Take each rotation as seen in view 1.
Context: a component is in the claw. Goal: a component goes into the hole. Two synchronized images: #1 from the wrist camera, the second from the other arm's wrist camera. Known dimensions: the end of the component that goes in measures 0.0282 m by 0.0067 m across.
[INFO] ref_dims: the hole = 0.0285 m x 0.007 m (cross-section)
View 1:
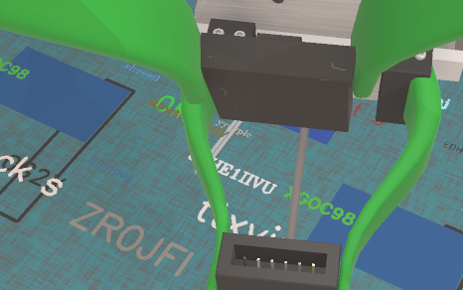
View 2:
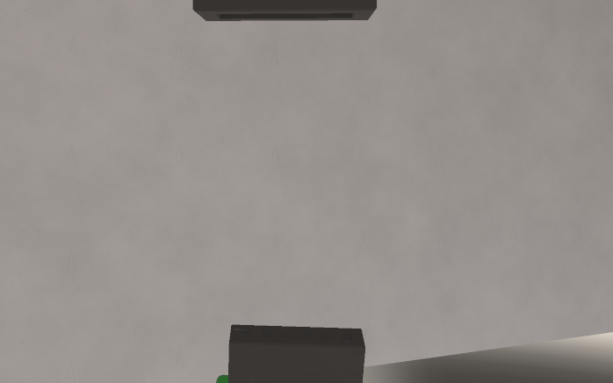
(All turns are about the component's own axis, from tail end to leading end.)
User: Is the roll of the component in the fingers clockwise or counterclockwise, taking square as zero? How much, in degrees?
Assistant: clockwise, 11°
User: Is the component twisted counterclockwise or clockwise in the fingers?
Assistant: clockwise
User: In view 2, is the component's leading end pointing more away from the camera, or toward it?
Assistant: toward
